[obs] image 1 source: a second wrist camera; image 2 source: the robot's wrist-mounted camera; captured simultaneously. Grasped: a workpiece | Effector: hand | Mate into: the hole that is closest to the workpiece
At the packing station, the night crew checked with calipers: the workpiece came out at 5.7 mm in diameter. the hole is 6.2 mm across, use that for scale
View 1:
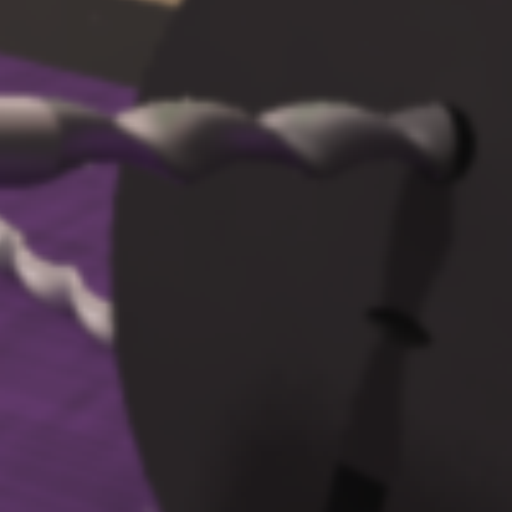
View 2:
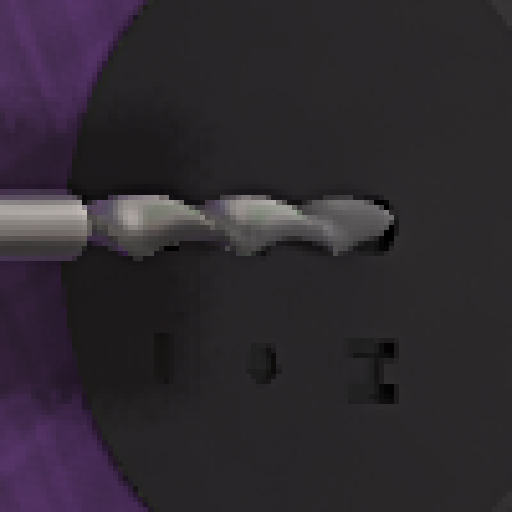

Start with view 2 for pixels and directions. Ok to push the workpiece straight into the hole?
Yes. It's lined up and straight, so guide it straight in.
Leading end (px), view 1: (440, 142)
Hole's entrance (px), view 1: (442, 144)
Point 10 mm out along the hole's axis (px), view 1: (359, 144)
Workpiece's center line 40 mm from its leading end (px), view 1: (63, 143)
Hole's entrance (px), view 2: (372, 226)
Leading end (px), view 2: (372, 225)
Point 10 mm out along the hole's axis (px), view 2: (311, 226)
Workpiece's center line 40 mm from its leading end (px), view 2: (91, 226)
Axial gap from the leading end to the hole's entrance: 0 mm
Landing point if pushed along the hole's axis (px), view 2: (373, 225)
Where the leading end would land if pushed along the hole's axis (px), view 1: (441, 142)
